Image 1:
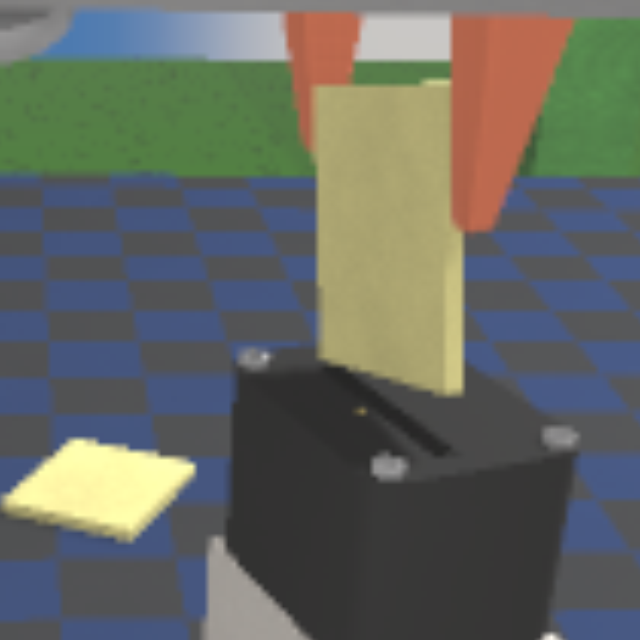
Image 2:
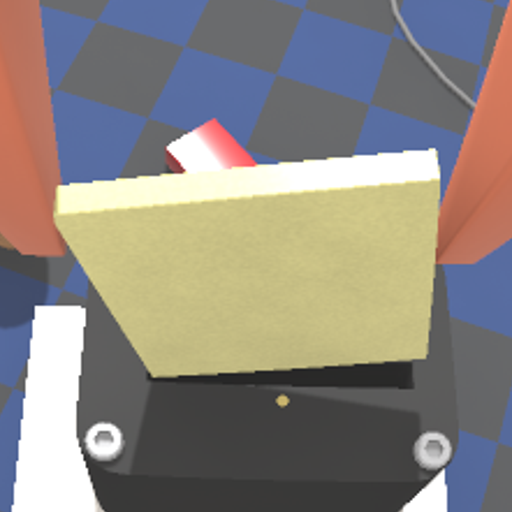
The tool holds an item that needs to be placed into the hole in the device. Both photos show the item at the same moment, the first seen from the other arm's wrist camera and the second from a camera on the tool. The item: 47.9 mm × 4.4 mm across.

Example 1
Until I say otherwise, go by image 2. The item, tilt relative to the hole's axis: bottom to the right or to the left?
Right

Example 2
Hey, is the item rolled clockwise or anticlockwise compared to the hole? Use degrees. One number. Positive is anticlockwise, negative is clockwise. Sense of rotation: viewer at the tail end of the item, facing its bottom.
1
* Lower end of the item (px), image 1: (387, 375)
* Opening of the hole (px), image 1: (384, 407)
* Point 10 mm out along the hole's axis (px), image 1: (388, 361)
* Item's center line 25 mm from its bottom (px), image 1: (386, 250)
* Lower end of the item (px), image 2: (287, 357)
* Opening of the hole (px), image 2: (282, 372)
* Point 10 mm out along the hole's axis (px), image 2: (288, 351)
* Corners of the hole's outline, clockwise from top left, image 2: (148, 353), (411, 362), (413, 388), (147, 380)
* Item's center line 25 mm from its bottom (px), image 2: (271, 295)
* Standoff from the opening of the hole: 7.2 mm
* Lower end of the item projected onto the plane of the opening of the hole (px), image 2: (283, 372)
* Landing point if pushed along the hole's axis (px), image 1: (384, 407)
